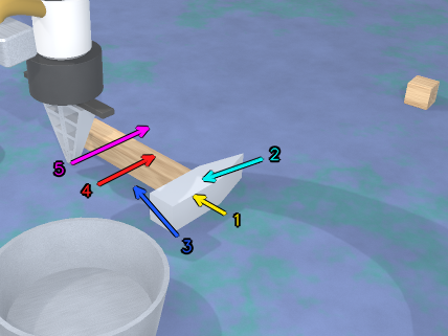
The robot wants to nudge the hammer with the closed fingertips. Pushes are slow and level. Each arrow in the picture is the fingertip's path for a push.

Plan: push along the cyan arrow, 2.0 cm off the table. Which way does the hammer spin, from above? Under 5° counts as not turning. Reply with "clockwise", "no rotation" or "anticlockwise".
anticlockwise
